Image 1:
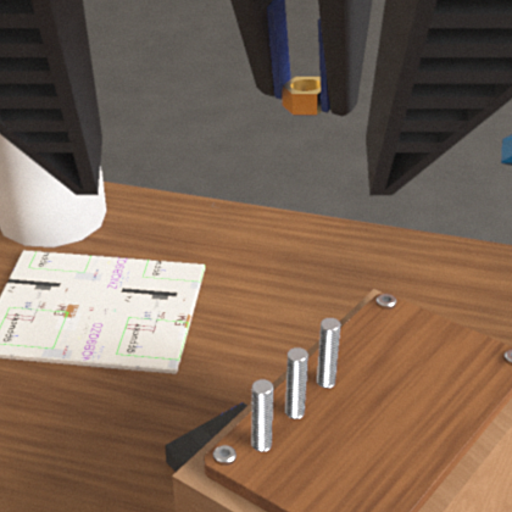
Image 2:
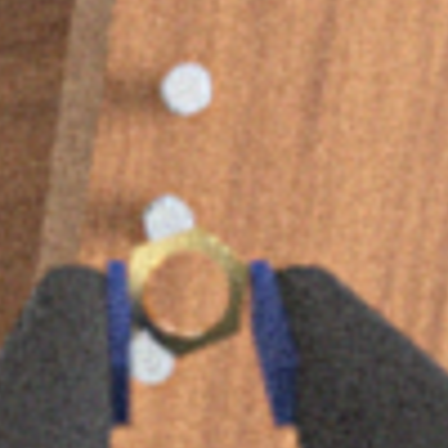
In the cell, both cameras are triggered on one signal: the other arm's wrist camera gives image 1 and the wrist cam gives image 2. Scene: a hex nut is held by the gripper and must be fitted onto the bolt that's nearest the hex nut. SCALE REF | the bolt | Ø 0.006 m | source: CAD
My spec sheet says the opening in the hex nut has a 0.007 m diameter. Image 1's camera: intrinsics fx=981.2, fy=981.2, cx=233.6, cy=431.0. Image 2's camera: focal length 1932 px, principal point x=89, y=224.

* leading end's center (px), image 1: x=306, y=106
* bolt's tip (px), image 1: x=297, y=353
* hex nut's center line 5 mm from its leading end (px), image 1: x=306, y=85
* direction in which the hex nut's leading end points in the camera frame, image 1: [0.06, 0.75, 0.66]
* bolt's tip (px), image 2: x=168, y=224
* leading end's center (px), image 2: x=189, y=290
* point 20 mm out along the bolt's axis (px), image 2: x=172, y=231
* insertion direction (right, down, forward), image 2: [0.02, -0.04, 1.00]
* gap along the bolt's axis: 77.3 mm
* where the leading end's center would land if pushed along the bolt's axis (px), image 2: x=171, y=244
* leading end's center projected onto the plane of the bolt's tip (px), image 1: x=294, y=359
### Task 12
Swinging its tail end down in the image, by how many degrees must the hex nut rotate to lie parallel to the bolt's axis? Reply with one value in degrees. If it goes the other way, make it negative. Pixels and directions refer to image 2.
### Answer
2.5
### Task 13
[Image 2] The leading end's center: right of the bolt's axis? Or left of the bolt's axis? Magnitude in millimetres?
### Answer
right, 0.3 mm
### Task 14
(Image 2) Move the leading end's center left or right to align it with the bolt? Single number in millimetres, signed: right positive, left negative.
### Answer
-0.3
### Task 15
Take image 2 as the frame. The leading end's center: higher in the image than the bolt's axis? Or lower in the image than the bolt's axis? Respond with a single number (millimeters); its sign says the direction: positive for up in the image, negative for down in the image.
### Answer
-2.6
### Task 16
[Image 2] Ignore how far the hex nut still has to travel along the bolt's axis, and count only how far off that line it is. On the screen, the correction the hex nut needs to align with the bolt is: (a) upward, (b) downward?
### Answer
(a) upward
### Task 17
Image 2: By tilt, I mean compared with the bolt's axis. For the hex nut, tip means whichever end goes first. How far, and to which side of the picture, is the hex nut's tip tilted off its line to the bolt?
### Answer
4.6° to the right
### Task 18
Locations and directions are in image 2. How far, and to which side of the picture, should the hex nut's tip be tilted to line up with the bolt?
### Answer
4.6° to the left
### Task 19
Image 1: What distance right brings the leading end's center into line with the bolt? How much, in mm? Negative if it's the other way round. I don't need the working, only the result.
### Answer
0.8
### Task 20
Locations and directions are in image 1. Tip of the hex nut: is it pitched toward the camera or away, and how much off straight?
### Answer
Toward, 4.2°
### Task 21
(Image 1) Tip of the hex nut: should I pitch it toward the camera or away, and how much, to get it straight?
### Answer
Away, 4.2°
